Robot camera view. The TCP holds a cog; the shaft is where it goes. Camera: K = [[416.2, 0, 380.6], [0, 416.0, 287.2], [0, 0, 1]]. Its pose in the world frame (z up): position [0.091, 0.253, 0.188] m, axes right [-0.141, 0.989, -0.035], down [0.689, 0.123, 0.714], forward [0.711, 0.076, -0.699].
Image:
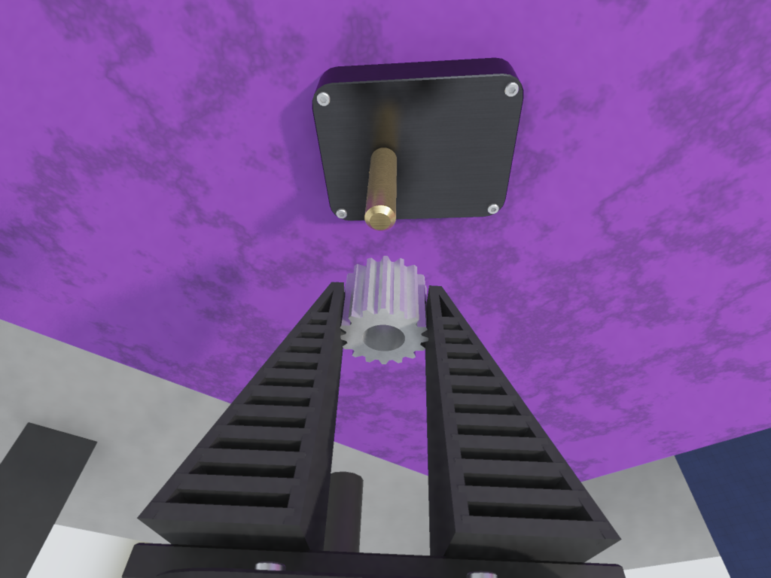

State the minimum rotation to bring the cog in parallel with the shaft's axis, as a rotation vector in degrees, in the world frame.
[0, 0, 0]
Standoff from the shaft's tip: 29 mm
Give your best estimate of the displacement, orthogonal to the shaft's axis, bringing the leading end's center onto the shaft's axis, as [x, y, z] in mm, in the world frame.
[-3.8, -3.4, 0.0]
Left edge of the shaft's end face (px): x=369, y=221
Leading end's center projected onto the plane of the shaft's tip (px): x=387, y=231
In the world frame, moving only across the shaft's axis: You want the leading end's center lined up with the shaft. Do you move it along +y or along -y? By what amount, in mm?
3 mm -y
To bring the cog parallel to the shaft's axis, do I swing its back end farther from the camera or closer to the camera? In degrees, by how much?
0°
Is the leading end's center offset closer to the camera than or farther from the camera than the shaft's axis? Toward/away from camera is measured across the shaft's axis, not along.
Farther
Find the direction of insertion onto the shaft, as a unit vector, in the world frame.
[0.00, 0.00, -1.00]
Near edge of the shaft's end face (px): x=380, y=213
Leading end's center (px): x=385, y=286
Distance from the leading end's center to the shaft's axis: 5 mm
